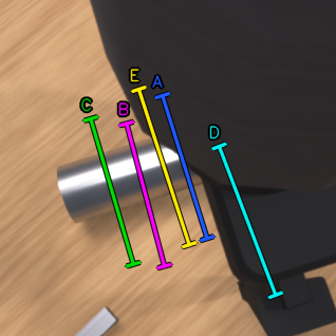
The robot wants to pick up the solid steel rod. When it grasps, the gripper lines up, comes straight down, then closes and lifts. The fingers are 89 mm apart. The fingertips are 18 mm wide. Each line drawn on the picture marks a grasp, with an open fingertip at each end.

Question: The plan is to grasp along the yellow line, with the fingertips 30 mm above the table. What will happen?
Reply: It slips out of the fingers as they lift.
